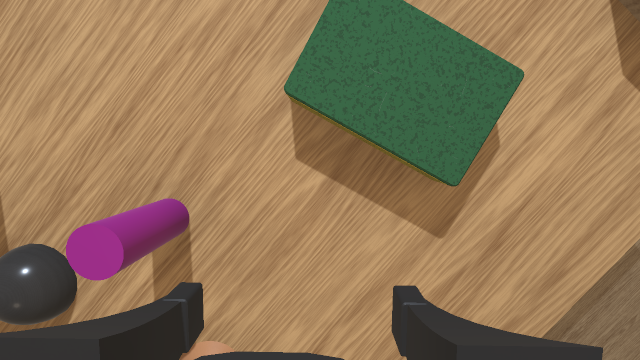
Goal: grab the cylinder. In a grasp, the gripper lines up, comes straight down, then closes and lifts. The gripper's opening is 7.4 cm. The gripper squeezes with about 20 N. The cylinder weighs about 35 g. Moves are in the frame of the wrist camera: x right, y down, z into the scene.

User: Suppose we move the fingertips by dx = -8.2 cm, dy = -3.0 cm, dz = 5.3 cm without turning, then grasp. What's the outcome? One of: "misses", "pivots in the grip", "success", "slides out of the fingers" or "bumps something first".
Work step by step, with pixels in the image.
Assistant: Open fingertips: (91, 215) and (223, 217)
Their height above the table: 3.6 cm
Way in: clear.
The fingers overlap it by 3.5 cm from their tips.
Width at the pads: 2.6 cm
Once gripped, the pads press on it about 5° from head-on.
Weight: about 35 g
Center of mass: (139, 231), 0.8 cm horizontally from the middle of where it's gripped
The pads can hold that.
Answer: success

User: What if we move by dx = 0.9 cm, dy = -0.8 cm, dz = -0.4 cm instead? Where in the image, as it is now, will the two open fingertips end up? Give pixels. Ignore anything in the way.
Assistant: (223, 289) and (418, 292)
